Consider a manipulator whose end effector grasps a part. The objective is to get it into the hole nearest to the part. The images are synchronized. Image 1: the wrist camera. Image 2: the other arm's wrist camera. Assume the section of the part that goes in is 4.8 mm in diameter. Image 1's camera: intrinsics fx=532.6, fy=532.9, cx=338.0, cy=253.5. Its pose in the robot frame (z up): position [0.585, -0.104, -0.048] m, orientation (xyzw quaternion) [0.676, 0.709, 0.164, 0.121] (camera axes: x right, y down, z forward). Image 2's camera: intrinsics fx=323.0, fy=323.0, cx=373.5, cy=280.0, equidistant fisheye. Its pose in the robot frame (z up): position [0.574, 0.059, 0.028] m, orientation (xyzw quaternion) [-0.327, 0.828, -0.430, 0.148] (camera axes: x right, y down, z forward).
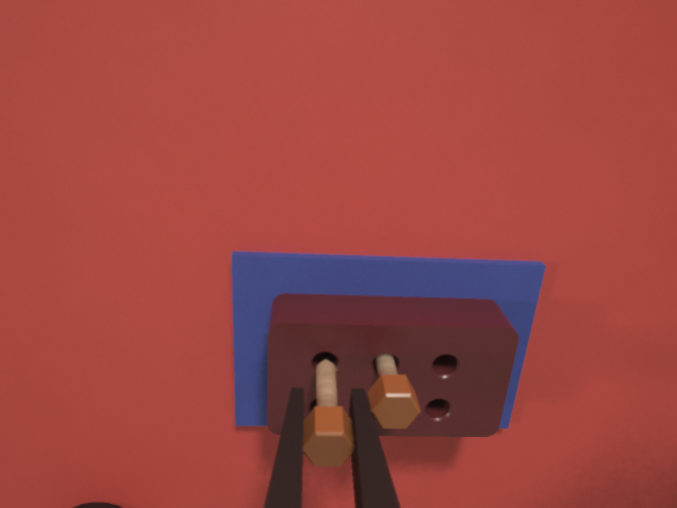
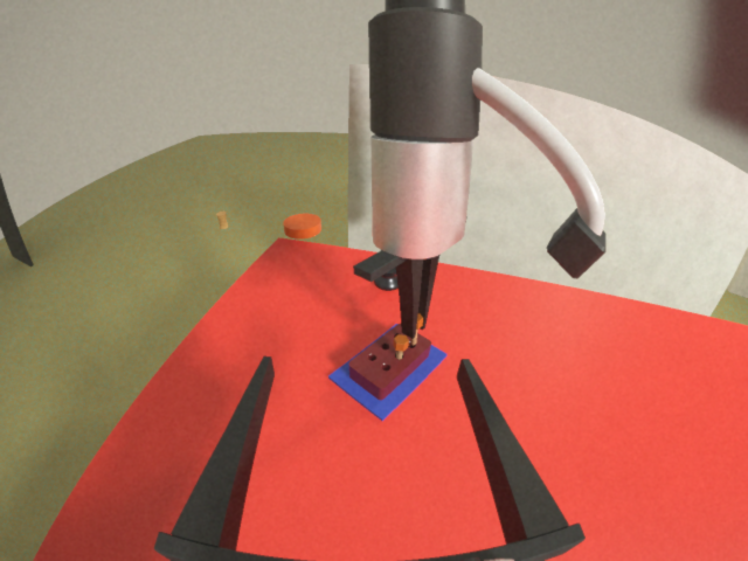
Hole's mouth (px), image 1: (325, 363)
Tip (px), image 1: (325, 361)
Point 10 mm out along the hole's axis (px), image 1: (326, 388)
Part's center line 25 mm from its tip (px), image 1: (328, 437)
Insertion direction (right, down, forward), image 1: [-0.05, -0.40, 0.92]
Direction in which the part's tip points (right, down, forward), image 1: [-0.04, -0.46, 0.89]
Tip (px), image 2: (413, 344)
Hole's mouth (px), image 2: (411, 344)
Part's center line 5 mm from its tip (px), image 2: (413, 340)
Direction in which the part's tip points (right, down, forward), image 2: [0.02, 0.84, 0.54]
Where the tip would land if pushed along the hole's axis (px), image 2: (413, 345)
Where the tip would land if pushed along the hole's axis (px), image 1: (325, 358)
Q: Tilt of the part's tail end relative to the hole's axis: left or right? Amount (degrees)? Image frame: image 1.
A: Left, 1°
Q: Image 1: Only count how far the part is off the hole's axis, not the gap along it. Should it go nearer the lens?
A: No
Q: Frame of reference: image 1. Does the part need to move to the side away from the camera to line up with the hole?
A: Yes
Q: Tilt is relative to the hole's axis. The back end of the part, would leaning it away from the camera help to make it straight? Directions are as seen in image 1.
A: No
